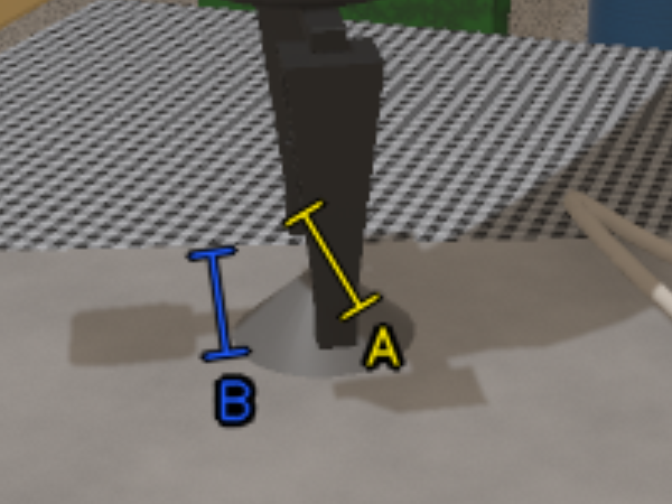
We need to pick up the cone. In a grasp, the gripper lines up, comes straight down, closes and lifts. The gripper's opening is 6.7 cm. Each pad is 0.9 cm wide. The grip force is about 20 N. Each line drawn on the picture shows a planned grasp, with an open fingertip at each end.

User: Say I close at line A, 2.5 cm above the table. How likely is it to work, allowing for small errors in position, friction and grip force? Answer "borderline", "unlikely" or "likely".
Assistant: unlikely
